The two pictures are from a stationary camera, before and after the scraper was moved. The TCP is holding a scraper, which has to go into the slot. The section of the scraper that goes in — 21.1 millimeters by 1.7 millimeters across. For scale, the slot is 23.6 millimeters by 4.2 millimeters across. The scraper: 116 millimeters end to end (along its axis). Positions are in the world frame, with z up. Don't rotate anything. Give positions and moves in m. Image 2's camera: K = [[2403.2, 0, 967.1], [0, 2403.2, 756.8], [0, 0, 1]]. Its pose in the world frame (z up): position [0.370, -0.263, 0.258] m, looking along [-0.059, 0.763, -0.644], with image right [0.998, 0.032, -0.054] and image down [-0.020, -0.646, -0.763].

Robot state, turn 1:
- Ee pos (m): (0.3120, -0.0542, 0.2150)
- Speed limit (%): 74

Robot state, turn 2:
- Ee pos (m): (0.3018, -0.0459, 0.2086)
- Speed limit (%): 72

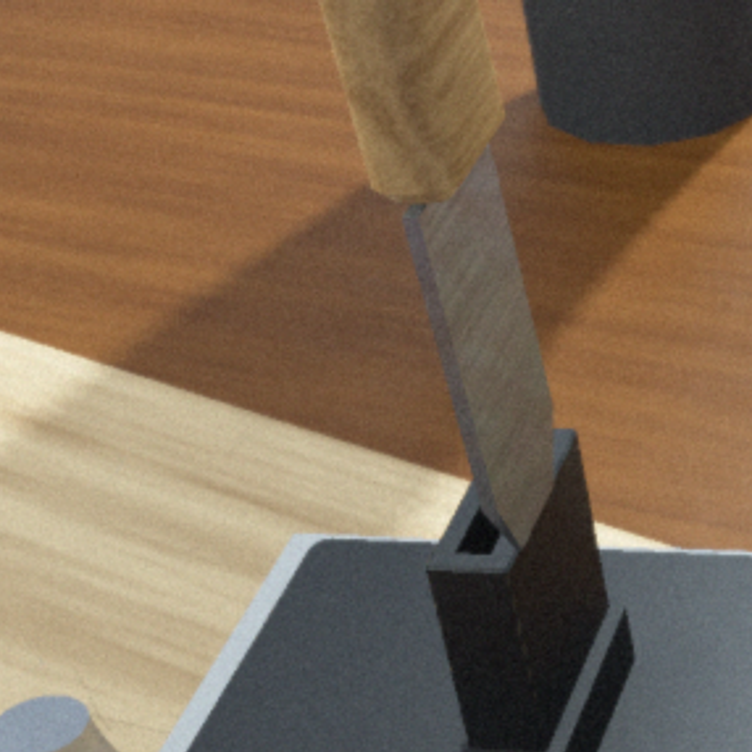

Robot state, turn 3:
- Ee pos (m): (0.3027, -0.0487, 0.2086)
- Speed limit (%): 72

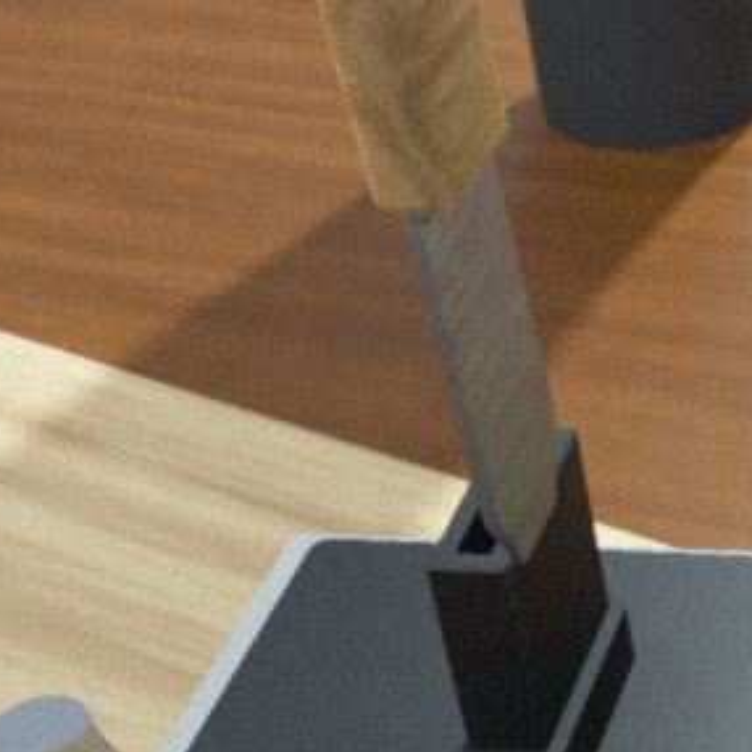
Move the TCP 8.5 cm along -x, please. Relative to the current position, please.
(-0.0850, 0.0000, 0.0000)
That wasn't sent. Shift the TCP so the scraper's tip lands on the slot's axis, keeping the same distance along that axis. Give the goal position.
(0.2957, -0.0351, 0.2086)
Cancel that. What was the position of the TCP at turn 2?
(0.3018, -0.0459, 0.2086)
